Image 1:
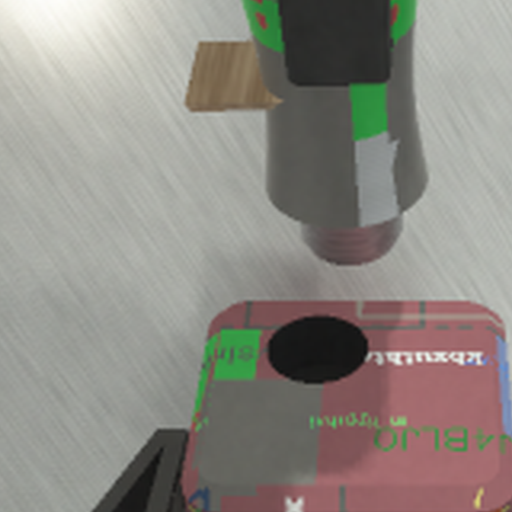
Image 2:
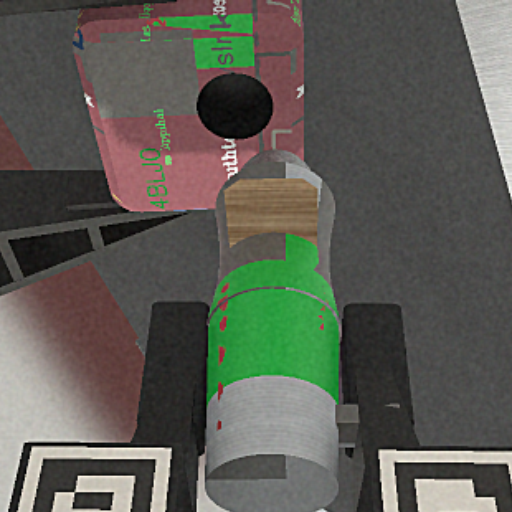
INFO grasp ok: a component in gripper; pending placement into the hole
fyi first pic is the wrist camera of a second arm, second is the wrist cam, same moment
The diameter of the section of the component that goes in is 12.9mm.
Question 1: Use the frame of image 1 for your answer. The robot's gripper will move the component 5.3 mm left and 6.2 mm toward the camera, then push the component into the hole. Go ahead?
Not yet. Tilt the component's back end 2° right, pivoting on its tip. Then make that move, and guide it straight in.
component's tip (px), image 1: (352, 237)
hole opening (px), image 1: (317, 348)
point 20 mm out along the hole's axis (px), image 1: (307, 218)
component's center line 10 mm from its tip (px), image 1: (346, 168)
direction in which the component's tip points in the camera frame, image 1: [0.03, 0.63, 0.77]
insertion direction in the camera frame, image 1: [0.00, 0.66, 0.75]
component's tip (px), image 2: (275, 176)
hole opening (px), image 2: (235, 107)
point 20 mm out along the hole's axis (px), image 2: (234, 186)
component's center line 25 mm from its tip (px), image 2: (274, 284)
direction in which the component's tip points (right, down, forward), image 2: [0.01, -0.82, 0.58]
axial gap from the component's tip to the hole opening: 12.5 mm
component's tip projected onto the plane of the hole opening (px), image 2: (274, 129)
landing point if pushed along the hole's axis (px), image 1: (355, 315)

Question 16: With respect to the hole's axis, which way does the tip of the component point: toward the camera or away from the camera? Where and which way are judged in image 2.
away

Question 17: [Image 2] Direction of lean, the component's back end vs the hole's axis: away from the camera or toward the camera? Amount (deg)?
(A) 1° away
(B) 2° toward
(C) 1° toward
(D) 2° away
B
